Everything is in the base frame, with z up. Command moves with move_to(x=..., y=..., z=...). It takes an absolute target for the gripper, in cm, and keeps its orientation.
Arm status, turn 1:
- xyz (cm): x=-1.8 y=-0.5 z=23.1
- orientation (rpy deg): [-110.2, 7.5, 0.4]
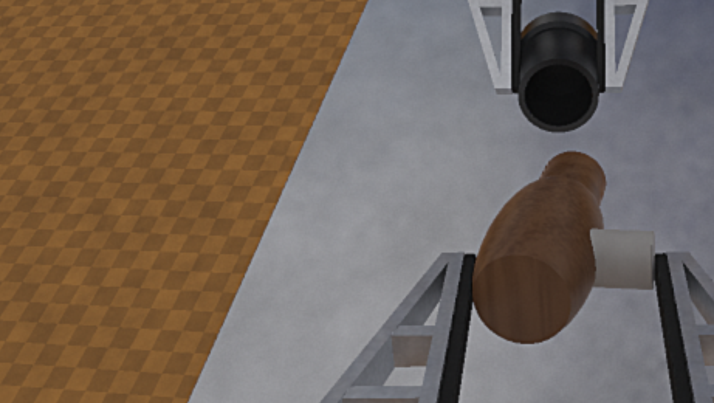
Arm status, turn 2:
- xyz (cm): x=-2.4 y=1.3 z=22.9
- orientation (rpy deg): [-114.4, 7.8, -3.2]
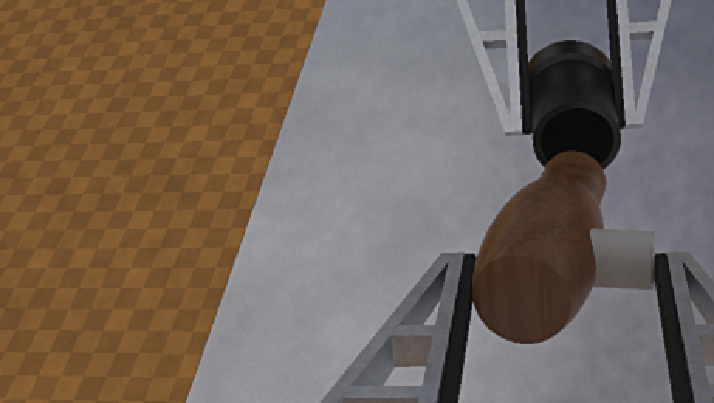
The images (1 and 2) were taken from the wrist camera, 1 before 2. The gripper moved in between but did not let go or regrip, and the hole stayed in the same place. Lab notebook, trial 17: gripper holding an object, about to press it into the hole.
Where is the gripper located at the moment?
x=-2.4 y=1.3 z=22.9
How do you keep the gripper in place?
move_to(x=-2.4, y=1.3, z=22.9)
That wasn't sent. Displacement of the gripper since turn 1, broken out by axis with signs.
x=-0.6 y=1.8 z=-0.2
